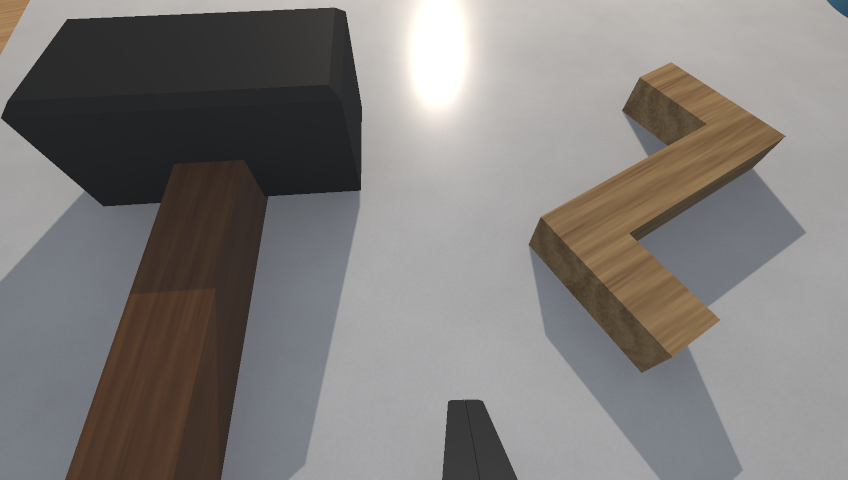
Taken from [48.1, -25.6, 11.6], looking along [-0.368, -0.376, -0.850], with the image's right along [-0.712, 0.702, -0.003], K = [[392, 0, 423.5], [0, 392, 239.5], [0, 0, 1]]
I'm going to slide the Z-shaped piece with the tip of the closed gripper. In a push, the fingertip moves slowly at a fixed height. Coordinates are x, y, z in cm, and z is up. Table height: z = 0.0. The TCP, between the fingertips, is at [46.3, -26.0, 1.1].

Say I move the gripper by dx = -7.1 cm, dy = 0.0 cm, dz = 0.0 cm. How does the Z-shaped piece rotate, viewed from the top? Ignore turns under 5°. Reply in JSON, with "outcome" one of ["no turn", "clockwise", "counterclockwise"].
{"outcome": "no turn"}
